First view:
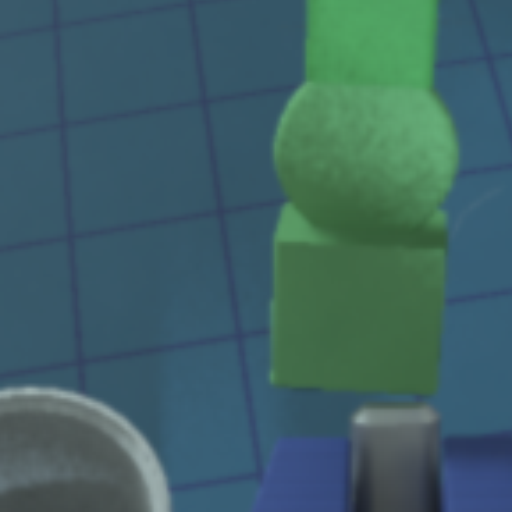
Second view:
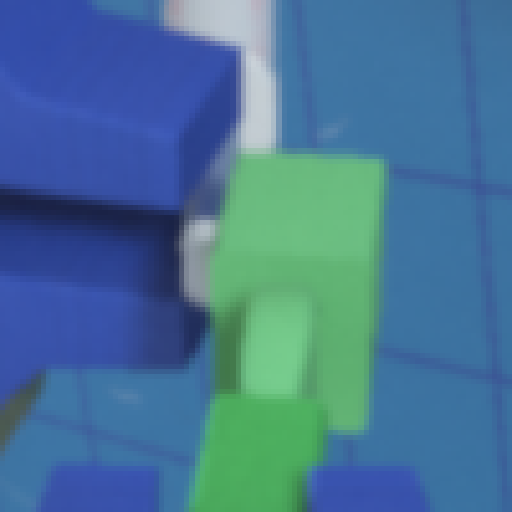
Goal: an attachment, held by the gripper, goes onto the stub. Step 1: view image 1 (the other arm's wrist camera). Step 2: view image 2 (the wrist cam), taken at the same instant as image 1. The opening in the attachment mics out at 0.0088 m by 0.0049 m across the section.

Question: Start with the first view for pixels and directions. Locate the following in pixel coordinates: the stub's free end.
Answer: (395, 405)

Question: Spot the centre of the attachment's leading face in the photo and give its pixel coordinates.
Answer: (356, 368)

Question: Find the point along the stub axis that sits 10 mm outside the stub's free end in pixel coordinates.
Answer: (393, 298)

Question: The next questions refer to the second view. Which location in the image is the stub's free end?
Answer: (210, 271)

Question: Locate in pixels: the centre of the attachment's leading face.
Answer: (309, 237)

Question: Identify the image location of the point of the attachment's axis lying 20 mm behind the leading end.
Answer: (281, 388)

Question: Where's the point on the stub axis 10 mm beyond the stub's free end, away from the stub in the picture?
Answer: (208, 337)

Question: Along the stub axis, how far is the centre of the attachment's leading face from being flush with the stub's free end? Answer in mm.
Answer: 1.2 mm

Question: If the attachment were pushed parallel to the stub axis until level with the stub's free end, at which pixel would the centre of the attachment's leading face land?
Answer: (309, 229)

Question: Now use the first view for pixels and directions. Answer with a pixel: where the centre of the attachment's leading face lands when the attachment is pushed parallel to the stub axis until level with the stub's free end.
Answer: (356, 380)

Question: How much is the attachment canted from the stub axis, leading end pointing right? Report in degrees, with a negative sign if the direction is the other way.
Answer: -3.7

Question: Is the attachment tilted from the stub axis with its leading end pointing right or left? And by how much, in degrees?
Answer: 3.7° left

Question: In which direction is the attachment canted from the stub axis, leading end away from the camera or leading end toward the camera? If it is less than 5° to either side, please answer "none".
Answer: Away

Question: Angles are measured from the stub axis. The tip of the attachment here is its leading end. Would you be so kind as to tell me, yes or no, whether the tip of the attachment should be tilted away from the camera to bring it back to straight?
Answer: No

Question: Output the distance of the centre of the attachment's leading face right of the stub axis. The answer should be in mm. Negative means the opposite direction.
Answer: -3.6

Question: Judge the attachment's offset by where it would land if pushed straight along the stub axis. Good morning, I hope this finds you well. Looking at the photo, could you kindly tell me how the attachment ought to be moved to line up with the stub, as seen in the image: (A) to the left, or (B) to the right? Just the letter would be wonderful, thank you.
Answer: B

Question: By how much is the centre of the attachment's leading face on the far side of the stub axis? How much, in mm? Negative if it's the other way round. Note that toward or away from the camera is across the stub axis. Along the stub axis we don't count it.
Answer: 7.8

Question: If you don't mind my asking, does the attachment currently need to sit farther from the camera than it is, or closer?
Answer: closer
